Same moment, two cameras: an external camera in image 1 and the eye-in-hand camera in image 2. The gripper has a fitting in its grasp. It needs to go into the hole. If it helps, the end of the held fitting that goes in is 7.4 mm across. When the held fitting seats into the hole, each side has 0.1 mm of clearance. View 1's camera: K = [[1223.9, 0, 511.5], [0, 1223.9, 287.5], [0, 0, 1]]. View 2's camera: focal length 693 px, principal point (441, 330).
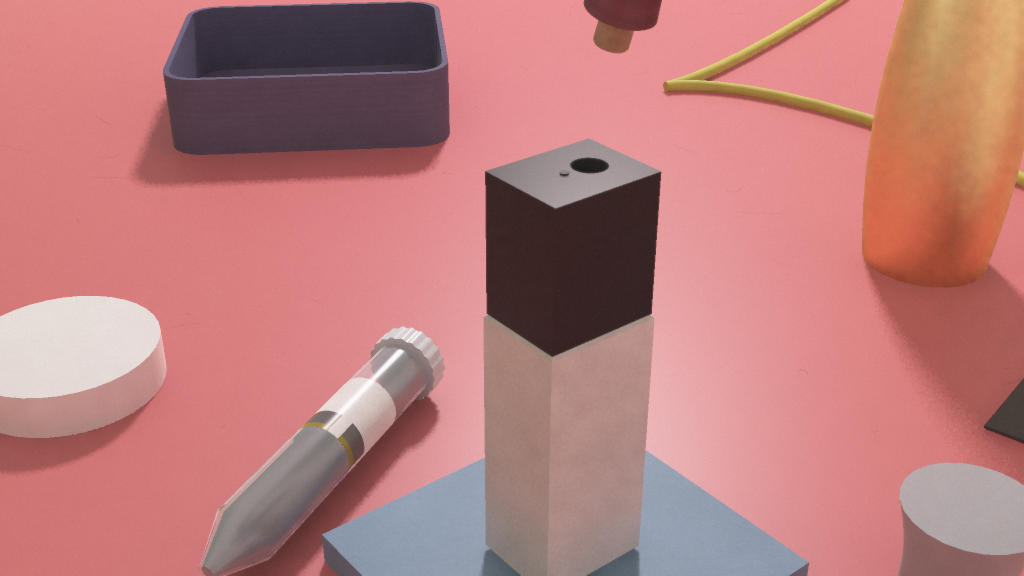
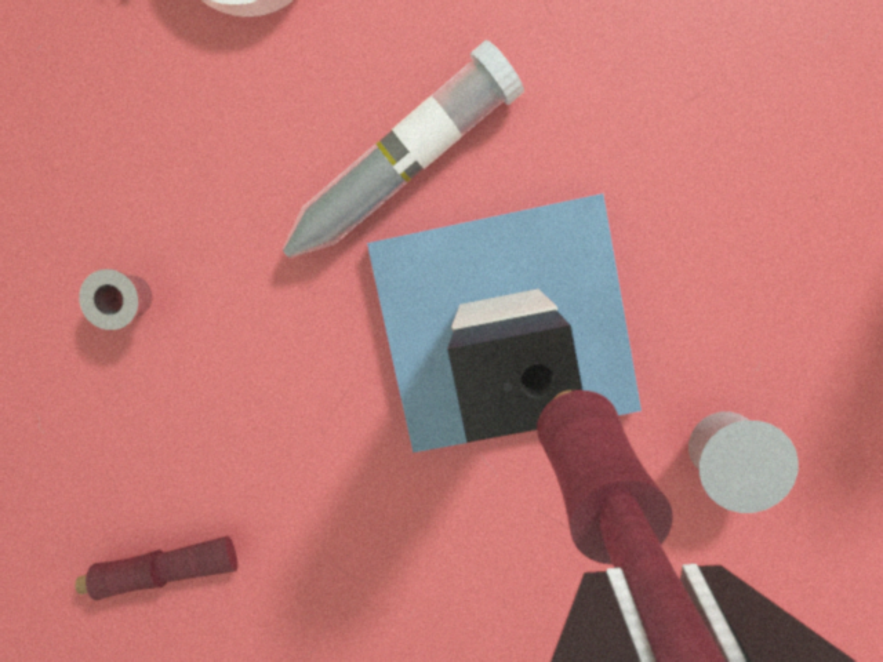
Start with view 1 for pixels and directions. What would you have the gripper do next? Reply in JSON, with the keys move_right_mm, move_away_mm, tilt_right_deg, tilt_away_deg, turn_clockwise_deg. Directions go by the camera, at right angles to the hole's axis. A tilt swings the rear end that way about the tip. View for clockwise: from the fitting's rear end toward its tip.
{"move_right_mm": -3.3, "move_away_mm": -2.3, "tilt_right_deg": -13, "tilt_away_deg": 10, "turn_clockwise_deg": 0}
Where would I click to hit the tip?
(610, 44)
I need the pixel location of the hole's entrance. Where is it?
(589, 165)
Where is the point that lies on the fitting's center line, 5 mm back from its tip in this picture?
(617, 21)
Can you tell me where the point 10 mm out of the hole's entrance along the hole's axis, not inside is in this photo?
(591, 120)
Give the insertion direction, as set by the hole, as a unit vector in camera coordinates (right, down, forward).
[0.00, 0.87, 0.49]
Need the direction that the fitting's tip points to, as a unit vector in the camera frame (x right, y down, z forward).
[-0.21, 0.75, 0.63]
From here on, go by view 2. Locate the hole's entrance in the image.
(537, 380)
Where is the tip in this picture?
(569, 407)
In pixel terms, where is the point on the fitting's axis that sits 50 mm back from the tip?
(657, 603)
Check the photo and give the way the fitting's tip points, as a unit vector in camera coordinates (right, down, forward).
[-0.05, -0.38, 0.92]
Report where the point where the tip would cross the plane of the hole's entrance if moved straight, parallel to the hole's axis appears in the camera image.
(555, 379)
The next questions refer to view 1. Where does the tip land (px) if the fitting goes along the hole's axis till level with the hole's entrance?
(605, 161)
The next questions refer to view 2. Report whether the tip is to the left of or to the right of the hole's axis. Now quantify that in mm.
right, 4.0 mm
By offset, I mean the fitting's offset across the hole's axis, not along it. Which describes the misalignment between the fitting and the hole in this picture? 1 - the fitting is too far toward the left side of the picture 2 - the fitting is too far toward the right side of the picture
2
